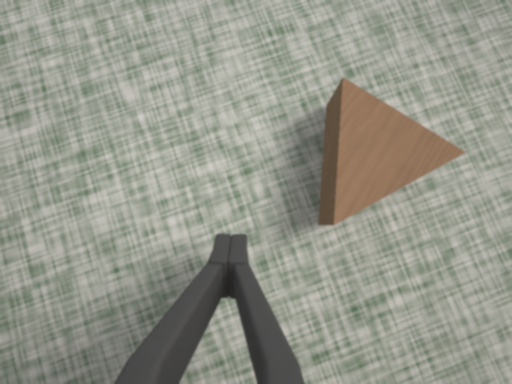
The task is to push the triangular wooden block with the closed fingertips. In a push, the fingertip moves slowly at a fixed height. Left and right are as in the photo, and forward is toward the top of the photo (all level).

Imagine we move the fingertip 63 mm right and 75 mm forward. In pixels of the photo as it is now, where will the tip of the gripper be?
(364, 93)

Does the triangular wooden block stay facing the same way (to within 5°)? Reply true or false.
false

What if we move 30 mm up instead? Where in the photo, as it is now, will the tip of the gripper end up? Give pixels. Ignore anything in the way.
(224, 259)

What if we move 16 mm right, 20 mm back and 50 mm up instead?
(277, 351)

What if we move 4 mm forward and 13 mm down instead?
(234, 240)

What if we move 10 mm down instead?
(233, 249)
